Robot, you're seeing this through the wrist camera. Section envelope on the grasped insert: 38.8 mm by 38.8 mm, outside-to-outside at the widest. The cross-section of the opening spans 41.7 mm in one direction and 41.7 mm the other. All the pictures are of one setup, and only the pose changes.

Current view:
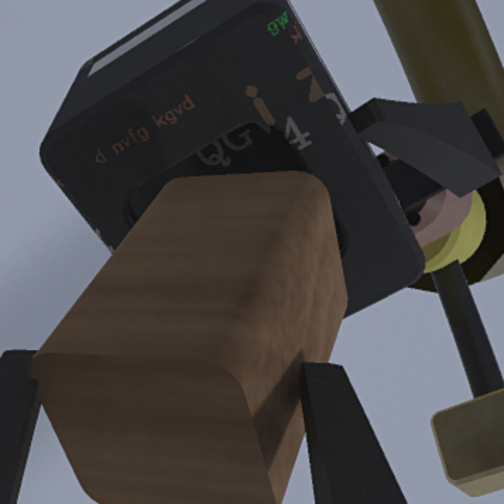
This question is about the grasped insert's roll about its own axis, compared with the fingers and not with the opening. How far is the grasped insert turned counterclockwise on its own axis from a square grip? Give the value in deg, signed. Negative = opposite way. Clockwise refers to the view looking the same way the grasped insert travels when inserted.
18
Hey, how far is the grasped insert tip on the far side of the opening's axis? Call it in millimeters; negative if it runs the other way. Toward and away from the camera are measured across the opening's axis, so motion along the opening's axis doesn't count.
0.4
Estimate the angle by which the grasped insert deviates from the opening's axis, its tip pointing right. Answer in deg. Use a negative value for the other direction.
20
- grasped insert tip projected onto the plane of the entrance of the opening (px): x=252, y=228
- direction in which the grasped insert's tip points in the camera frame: [0.31, -0.57, 0.76]

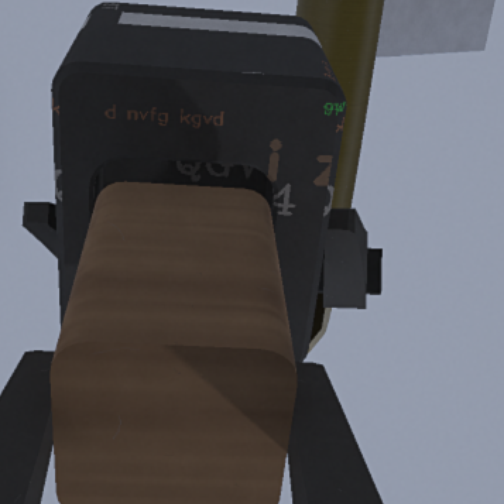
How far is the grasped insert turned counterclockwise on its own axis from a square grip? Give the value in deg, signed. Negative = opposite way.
0
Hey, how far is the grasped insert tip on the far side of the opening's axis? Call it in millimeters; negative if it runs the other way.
0.0
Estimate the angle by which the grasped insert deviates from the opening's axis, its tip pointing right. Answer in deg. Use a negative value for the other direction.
0
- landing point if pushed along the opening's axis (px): x=182, y=244
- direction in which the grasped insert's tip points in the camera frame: [-0.03, -0.51, 0.86]

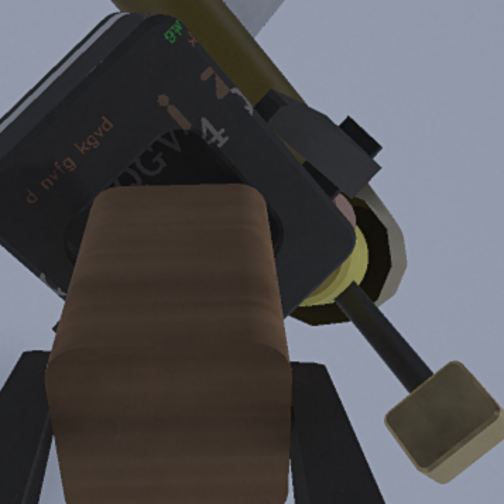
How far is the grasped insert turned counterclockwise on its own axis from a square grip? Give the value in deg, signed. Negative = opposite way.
5
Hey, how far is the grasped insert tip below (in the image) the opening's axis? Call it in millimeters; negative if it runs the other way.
2.5
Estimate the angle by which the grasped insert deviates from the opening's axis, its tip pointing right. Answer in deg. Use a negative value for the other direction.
15
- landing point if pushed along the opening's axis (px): x=171, y=249
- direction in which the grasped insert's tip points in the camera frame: [-0.03, -0.51, 0.86]
